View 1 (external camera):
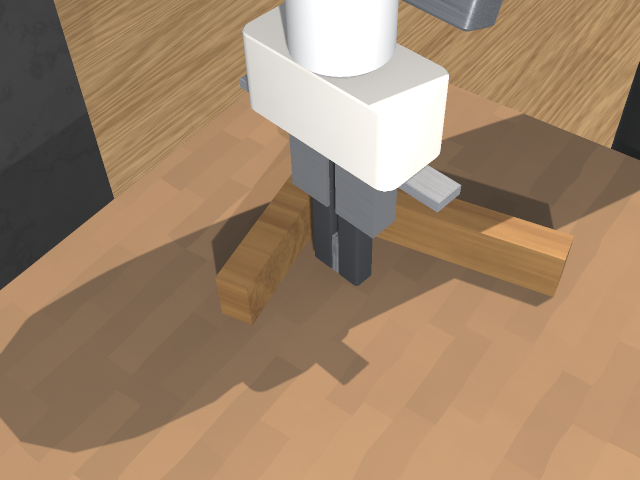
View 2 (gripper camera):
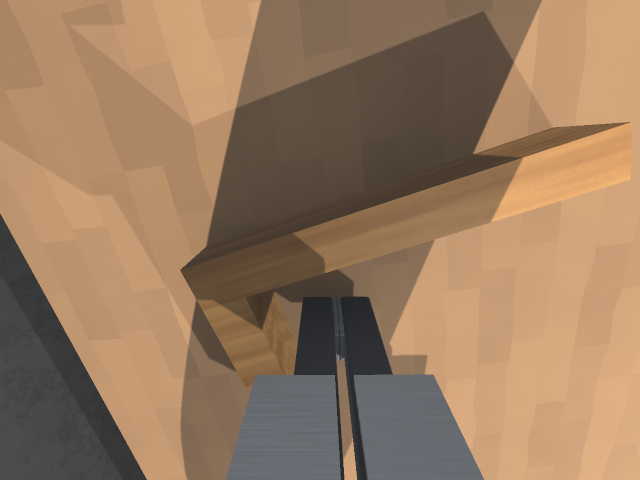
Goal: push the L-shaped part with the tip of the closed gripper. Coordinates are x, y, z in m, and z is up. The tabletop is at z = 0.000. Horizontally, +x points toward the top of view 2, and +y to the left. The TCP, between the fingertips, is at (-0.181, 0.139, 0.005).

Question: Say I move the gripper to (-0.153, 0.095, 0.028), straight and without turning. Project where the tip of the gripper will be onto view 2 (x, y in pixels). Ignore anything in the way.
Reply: (465, 276)

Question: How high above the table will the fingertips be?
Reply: 0.028 m

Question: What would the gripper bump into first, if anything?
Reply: Nothing

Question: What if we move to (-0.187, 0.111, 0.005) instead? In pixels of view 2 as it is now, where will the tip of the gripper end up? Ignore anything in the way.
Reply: (395, 319)
